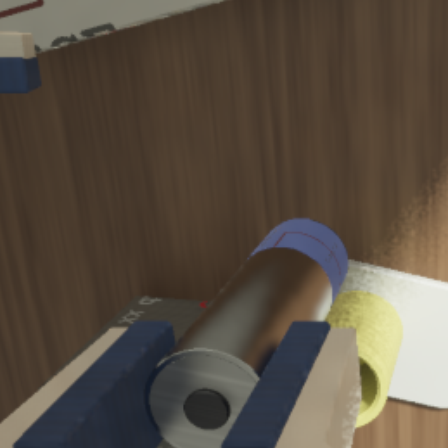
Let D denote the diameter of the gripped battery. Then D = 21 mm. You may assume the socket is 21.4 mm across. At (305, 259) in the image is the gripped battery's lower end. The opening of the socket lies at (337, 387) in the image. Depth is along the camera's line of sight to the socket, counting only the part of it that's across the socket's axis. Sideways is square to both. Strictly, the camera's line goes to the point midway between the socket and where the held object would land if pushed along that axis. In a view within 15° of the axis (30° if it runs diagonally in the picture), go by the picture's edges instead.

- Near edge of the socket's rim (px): (353, 357)
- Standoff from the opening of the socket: 9.6 mm
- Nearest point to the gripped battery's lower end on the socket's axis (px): (330, 405)
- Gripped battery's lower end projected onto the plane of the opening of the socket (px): (314, 245)
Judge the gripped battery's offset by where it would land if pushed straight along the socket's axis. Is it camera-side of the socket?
Yes.
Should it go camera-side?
No.
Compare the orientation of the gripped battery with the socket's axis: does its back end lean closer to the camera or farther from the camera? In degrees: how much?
Closer, 1 degree
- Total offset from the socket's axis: 41.6 mm
